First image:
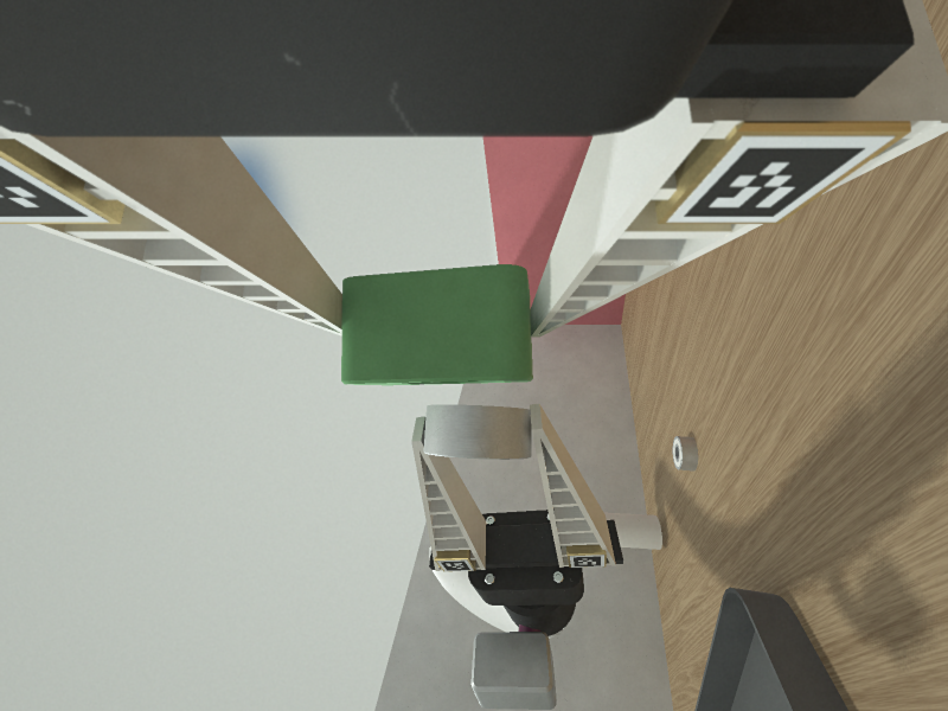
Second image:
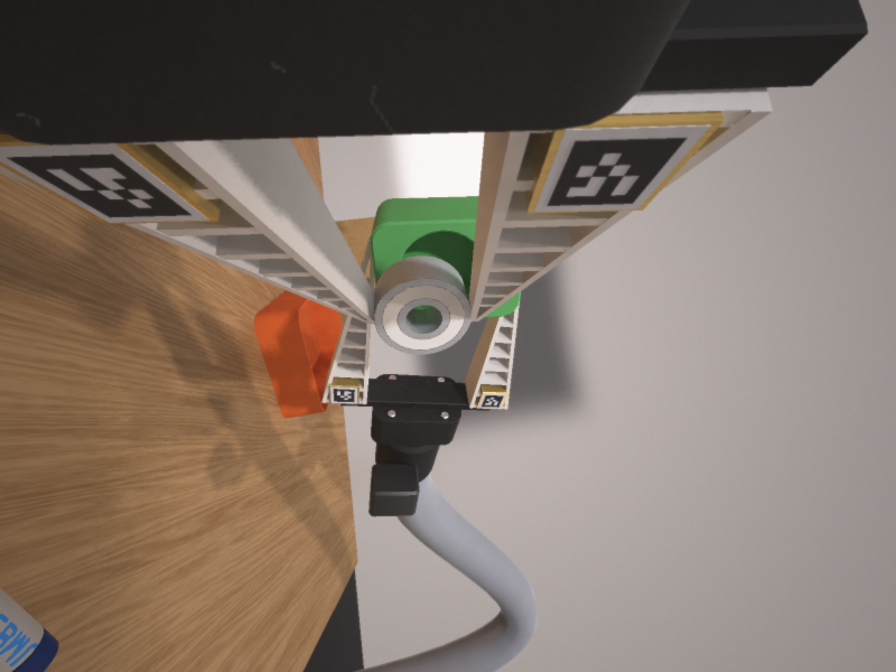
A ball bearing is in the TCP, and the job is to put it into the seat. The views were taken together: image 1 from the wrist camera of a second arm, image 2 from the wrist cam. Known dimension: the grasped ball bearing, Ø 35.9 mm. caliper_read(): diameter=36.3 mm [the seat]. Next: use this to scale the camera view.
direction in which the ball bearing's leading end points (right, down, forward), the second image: [-0.14, -0.66, 0.74]
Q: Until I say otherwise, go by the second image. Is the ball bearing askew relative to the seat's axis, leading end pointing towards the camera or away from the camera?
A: towards
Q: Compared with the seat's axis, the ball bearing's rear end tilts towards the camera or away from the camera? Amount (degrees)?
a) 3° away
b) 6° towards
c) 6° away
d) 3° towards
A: c
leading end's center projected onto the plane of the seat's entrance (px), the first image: [478, 381]
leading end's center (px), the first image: [479, 408]
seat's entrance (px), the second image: [442, 275]
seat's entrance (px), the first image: [454, 382]
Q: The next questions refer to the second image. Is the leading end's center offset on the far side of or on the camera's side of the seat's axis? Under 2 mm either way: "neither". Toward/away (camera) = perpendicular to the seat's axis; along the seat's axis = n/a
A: far side
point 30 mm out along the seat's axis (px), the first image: [455, 467]
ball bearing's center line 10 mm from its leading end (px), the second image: [422, 311]
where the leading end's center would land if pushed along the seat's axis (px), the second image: [419, 285]
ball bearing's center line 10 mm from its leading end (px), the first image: [478, 438]
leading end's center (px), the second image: [420, 296]
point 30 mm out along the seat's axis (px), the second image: [449, 312]
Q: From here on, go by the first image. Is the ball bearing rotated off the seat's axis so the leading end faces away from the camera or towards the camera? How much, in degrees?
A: away, 5°
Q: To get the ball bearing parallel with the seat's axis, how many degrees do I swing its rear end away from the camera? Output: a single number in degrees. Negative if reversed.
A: +5
